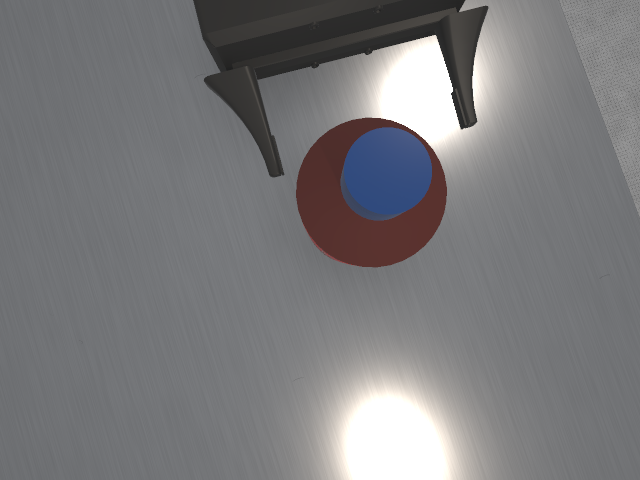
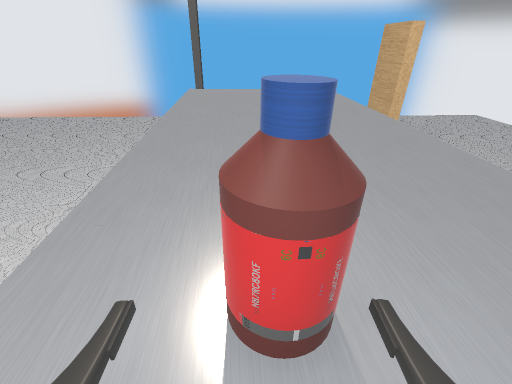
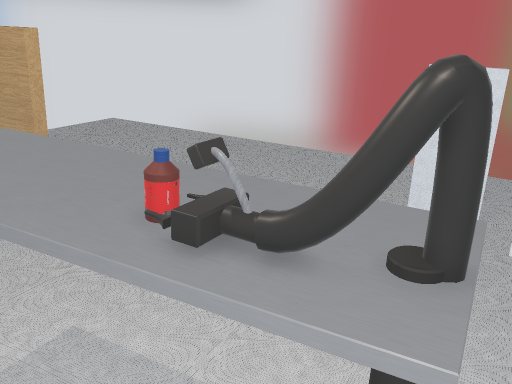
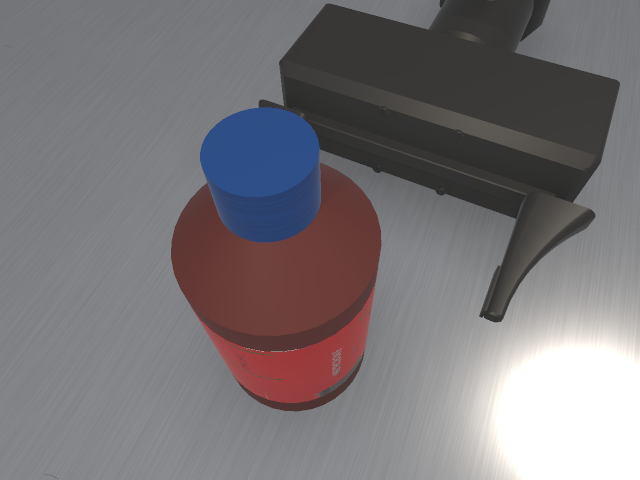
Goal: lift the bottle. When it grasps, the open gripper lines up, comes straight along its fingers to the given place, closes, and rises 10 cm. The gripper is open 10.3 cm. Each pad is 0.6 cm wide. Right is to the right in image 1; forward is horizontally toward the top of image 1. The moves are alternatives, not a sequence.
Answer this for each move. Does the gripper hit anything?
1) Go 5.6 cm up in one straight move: No.
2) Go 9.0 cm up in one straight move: No.
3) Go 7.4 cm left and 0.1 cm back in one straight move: No.
